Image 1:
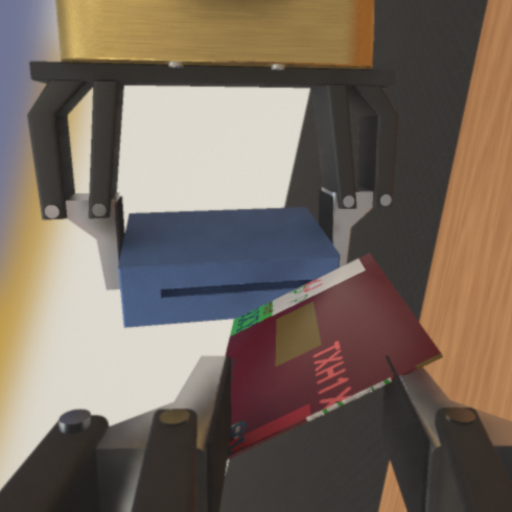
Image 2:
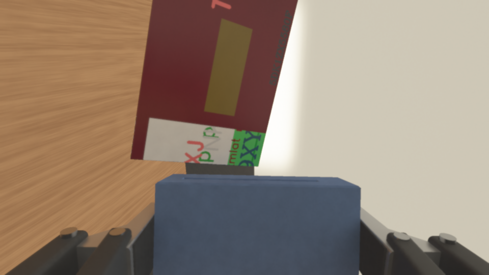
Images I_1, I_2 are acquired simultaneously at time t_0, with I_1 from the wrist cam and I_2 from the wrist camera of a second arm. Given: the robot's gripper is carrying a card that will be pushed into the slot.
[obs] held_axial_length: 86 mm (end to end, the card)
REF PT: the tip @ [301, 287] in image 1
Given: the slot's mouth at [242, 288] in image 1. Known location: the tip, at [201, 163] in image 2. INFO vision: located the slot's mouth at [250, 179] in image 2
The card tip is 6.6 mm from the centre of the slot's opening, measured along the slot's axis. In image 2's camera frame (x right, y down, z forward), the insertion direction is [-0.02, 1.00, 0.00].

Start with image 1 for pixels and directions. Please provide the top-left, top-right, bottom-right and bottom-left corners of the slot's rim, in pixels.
[161, 290], [318, 279], [317, 287], [161, 298]

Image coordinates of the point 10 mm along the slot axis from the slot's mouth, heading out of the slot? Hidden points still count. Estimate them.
[245, 302]

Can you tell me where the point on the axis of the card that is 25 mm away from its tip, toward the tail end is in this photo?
[304, 311]

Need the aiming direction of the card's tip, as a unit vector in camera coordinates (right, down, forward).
[-0.04, -0.19, 0.98]

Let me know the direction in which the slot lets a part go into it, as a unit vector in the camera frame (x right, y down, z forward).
[-0.22, -0.37, 0.90]

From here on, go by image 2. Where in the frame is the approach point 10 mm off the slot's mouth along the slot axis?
[251, 155]

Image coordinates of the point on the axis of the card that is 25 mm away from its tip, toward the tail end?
[213, 103]

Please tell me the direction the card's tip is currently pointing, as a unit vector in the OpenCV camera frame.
[-0.22, 0.96, 0.18]

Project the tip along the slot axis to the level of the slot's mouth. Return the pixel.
[201, 179]

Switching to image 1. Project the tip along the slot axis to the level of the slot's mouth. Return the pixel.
[297, 279]

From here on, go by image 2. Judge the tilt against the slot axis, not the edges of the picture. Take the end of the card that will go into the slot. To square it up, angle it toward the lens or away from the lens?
Toward the lens

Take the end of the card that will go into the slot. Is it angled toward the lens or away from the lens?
Away from the lens

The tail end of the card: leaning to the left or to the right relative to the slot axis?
Right

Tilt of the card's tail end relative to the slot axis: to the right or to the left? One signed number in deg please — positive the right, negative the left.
10

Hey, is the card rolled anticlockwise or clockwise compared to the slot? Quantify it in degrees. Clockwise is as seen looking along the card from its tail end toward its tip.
27° anticlockwise

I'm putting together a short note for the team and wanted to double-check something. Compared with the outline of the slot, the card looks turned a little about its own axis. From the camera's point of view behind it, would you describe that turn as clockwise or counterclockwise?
Counterclockwise

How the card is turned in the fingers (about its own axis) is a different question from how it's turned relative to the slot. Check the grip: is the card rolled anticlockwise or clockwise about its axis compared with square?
Anticlockwise
